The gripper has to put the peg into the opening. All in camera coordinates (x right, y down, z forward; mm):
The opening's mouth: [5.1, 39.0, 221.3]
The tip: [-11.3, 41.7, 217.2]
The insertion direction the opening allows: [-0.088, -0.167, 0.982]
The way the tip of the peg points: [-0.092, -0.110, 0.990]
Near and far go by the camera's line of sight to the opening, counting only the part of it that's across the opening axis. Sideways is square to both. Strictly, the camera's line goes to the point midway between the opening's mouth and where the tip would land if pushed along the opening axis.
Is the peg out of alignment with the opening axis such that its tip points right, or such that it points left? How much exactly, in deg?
0.9 degrees left

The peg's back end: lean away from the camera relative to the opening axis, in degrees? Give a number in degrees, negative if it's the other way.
-3.2

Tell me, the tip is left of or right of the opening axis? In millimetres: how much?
17 mm left
